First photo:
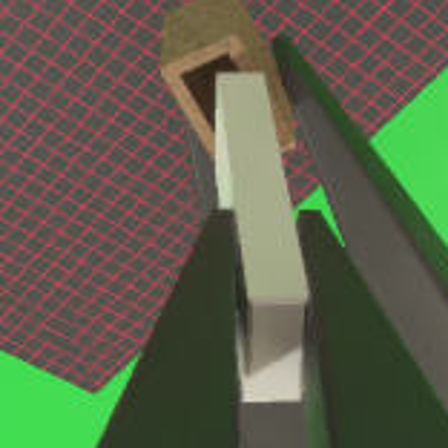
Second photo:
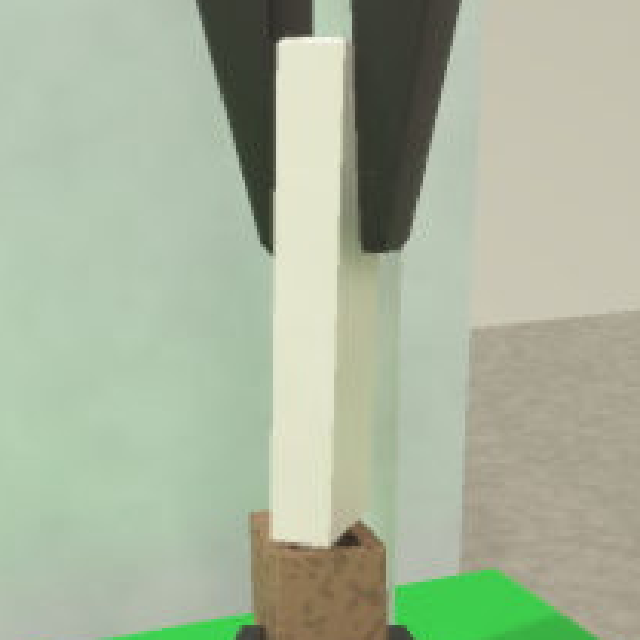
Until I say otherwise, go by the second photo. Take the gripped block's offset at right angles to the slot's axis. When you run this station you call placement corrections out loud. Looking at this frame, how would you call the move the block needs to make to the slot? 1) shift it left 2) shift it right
1
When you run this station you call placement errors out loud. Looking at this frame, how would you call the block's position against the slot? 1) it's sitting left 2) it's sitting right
2
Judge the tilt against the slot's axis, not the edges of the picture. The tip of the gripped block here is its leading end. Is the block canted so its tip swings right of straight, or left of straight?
Left
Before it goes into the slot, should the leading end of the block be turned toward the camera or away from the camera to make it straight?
toward
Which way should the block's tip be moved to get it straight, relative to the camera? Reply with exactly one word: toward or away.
toward
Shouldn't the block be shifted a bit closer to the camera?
No
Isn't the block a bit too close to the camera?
Yes
